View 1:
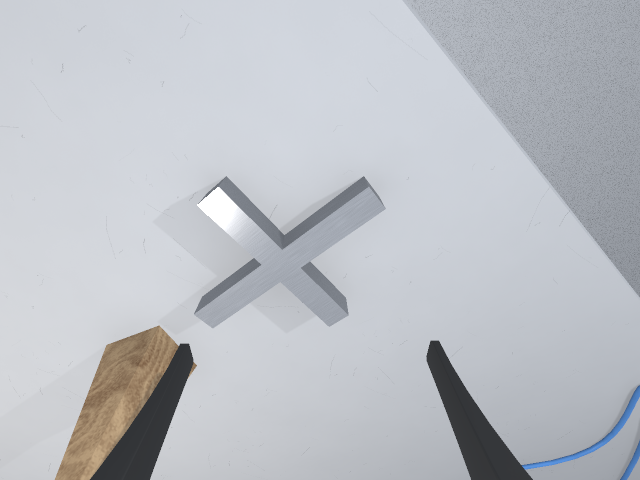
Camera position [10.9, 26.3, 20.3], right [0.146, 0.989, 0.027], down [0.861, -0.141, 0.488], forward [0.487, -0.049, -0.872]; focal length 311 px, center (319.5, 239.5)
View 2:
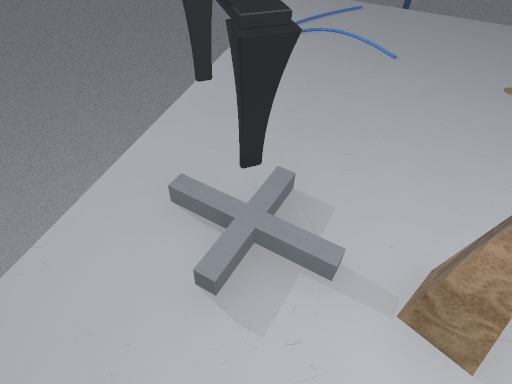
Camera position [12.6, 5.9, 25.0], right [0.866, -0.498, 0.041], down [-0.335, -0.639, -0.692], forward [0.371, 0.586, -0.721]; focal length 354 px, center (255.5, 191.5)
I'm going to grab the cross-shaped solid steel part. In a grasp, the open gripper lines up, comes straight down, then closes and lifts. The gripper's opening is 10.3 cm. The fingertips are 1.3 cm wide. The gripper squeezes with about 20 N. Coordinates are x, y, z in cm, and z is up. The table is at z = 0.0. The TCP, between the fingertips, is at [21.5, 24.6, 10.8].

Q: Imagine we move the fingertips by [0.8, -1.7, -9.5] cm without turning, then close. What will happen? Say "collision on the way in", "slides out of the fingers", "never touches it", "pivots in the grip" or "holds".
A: holds
